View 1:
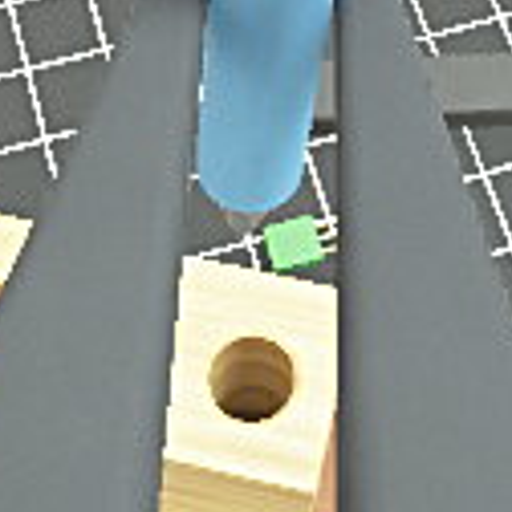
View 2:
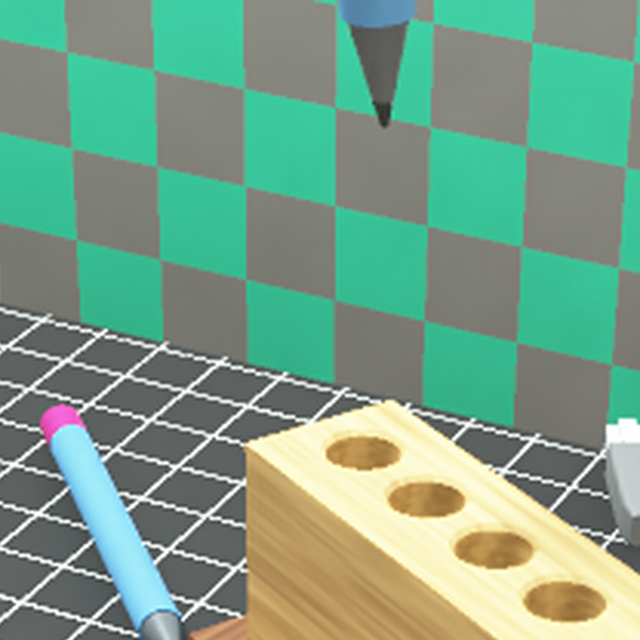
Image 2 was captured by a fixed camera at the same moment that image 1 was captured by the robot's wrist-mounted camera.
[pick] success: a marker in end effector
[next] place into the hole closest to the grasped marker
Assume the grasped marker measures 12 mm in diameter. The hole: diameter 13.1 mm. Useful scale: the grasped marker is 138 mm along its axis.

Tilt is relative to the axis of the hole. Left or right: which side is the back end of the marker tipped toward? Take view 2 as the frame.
Left
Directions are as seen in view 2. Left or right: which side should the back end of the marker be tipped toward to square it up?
Right
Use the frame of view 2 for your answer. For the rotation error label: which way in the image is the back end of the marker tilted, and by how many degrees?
Left, 4°
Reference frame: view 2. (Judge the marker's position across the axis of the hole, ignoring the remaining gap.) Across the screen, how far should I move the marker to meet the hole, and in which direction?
2.6 mm to the left
